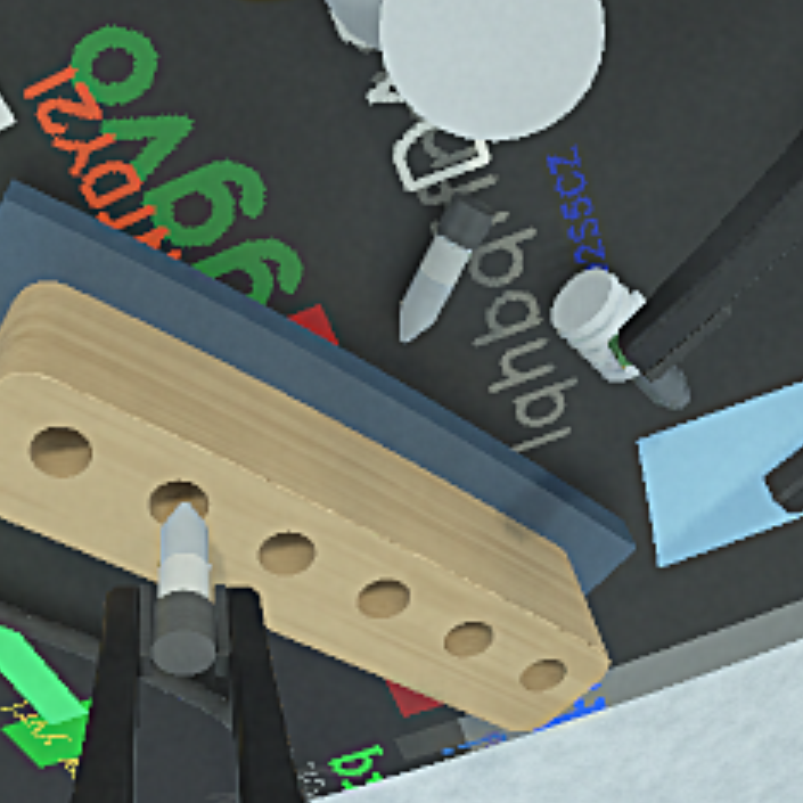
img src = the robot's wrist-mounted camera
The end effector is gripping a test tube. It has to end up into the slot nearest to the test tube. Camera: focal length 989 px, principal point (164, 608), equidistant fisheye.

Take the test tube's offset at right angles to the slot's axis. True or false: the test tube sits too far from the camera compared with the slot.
False
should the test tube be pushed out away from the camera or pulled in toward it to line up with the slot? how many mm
pushed out away from the camera, 8 mm
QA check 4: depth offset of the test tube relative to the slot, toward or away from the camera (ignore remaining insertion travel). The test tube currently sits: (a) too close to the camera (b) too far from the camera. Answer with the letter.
a
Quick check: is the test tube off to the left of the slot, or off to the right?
It's off to the right.
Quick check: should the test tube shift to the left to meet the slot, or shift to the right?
It should shift to the left.
